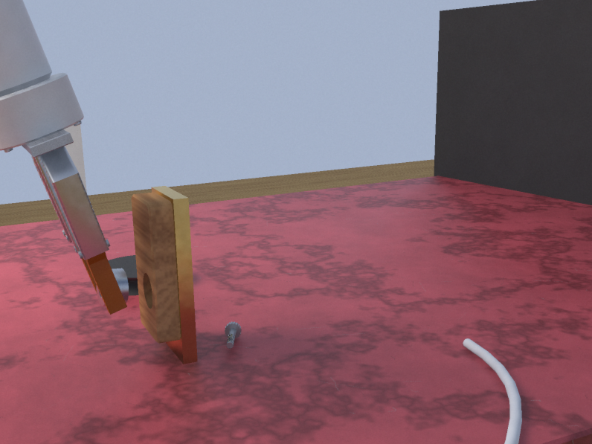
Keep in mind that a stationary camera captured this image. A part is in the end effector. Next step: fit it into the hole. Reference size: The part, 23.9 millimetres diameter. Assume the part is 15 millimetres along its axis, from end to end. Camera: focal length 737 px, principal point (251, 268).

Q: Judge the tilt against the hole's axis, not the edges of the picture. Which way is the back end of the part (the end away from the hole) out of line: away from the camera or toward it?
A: Toward it
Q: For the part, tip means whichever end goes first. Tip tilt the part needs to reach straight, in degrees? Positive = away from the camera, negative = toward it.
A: -7°
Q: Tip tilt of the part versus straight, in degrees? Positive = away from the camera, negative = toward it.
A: +7°
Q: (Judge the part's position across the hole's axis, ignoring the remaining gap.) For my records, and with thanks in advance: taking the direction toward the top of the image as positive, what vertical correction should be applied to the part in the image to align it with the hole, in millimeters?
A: -5 mm
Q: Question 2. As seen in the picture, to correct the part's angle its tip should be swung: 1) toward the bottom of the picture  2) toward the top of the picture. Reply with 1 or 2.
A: 2
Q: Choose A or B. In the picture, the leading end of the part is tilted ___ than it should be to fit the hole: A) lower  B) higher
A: A
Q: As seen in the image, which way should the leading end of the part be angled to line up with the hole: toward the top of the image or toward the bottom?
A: top
